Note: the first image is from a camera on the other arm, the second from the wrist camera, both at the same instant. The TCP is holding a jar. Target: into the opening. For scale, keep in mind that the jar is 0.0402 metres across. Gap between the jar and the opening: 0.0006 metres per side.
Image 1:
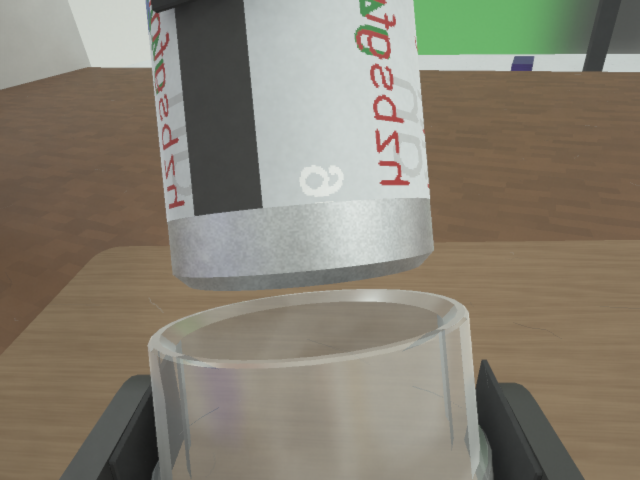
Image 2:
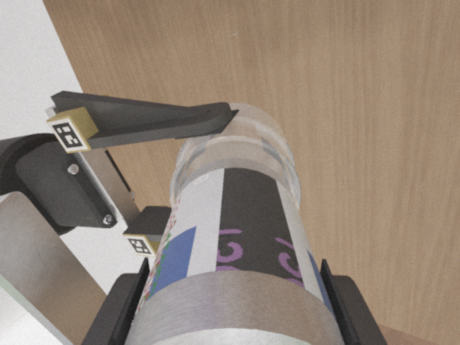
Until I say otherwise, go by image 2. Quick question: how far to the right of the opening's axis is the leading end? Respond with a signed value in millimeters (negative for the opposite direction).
0.0
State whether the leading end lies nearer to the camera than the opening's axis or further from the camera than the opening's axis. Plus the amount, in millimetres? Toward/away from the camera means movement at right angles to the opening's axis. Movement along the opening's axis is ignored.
0.0 mm
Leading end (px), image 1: (305, 271)
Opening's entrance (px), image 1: (309, 314)
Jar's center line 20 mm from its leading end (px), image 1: (294, 146)
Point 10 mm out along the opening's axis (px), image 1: (303, 252)
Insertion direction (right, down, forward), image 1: [0.09, 1.00, 0.02]
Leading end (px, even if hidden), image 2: (235, 209)
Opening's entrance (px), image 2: (235, 199)
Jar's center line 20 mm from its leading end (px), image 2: (234, 246)
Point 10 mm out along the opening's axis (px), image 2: (235, 214)
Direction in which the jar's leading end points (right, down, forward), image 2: [0.02, -0.42, 0.91]
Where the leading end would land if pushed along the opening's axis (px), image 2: (235, 199)
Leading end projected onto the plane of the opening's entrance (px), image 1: (309, 314)
